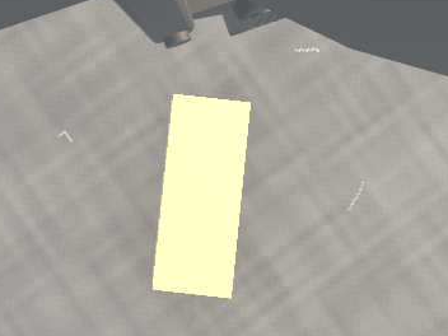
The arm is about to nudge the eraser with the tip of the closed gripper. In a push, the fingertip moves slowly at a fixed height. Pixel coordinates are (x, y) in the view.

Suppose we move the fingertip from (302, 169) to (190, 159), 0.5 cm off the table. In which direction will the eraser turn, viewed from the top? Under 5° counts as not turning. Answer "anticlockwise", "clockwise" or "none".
anticlockwise

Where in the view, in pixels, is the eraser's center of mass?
(200, 195)

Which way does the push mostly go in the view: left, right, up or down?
left
